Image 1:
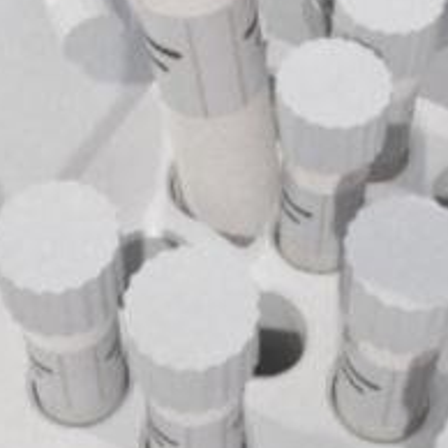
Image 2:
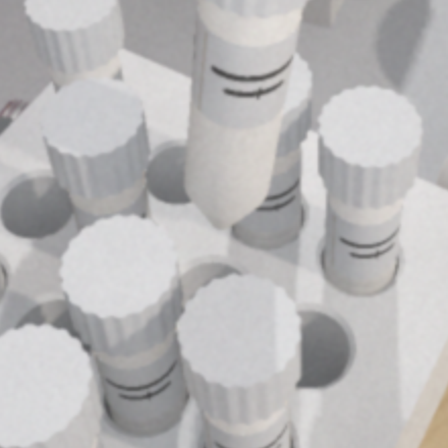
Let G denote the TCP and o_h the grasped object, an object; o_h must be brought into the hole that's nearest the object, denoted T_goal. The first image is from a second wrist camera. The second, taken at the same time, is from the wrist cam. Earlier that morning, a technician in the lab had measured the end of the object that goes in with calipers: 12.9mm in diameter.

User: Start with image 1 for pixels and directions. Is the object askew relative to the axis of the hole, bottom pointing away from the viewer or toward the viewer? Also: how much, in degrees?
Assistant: Toward, 2 degrees
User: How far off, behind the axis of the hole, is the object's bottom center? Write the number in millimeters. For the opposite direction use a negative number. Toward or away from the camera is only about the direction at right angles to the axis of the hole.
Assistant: 0.6
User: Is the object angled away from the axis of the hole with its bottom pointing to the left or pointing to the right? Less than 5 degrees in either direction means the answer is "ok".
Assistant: Right
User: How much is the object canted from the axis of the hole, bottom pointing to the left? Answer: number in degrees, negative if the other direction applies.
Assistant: -7
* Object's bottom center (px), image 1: (243, 238)
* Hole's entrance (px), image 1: (261, 329)
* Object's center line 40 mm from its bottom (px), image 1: (204, 35)
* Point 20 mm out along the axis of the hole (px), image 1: (265, 257)
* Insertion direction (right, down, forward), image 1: [0.01, 0.73, 0.69]
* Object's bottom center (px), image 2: (221, 221)
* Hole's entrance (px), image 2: (210, 294)
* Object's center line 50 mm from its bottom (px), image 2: (250, 5)
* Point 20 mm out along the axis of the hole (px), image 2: (203, 230)
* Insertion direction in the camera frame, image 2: [0.01, 0.73, 0.69]
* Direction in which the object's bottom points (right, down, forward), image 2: [-0.12, 0.70, 0.71]
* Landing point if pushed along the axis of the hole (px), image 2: (228, 298)
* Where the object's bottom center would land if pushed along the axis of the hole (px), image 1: (241, 324)
